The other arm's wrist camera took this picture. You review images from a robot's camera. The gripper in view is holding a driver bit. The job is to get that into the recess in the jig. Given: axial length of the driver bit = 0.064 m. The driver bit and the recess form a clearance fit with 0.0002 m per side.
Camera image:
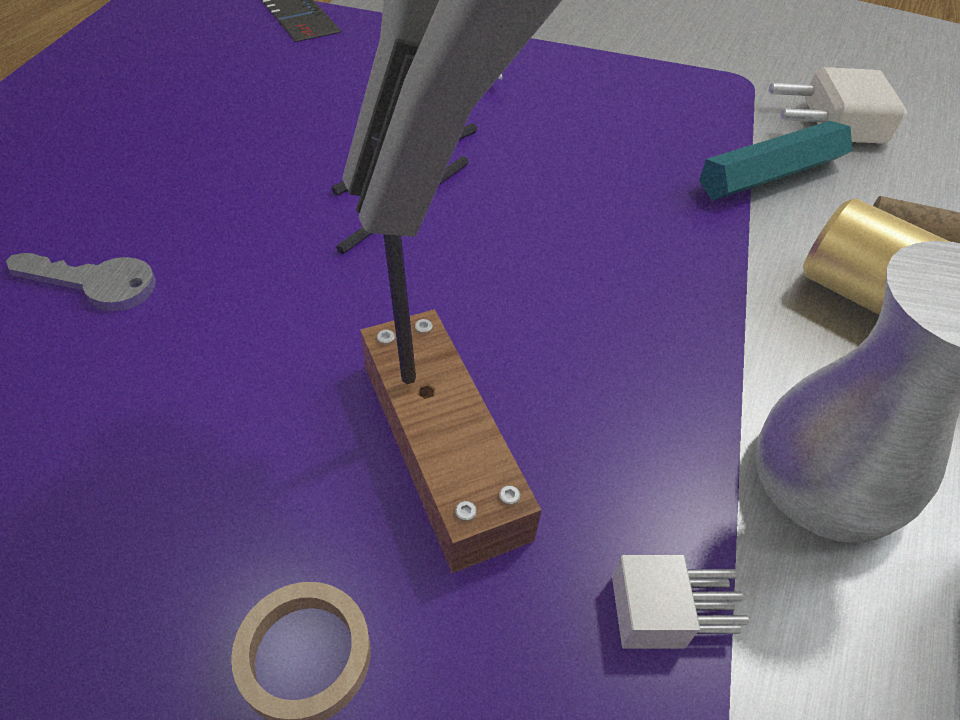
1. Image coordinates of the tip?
(409, 379)
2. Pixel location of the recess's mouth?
(426, 391)
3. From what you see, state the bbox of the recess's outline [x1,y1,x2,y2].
[418, 384, 434, 397]
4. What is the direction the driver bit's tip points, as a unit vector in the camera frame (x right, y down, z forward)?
[0.01, 0.72, 0.69]
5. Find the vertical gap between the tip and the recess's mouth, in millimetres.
2.2 mm
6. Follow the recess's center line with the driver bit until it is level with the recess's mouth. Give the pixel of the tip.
(409, 385)
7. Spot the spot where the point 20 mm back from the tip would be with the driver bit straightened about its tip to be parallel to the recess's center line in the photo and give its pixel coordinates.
(406, 324)
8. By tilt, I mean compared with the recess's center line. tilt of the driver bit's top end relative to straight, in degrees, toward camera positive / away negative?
-6.6°
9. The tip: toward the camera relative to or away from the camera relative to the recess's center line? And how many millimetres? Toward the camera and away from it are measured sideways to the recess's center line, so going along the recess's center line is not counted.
Away, 2.0 mm
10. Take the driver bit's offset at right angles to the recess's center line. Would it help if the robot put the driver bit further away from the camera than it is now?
No
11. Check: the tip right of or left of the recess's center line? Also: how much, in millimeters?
Left, 4.1 mm
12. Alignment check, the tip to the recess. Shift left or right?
Right
